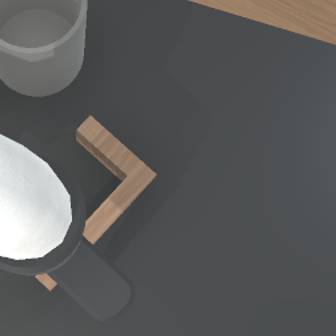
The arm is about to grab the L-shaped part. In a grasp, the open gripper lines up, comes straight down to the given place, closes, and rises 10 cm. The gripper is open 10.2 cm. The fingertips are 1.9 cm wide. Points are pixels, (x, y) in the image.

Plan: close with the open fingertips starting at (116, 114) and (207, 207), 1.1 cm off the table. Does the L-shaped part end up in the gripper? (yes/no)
no
